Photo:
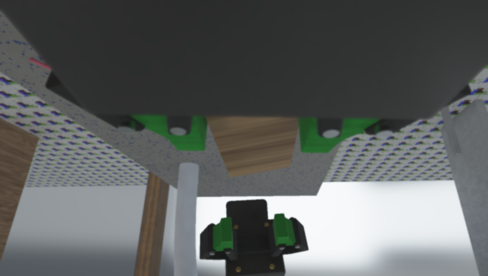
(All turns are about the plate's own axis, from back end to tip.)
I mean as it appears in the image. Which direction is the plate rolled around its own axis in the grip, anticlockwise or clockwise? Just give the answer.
Anticlockwise
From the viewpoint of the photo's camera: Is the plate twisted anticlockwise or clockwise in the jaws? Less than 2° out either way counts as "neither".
Anticlockwise
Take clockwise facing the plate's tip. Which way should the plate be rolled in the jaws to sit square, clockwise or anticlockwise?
Anticlockwise
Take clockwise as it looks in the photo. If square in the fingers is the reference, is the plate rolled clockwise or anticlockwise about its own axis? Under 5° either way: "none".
Anticlockwise
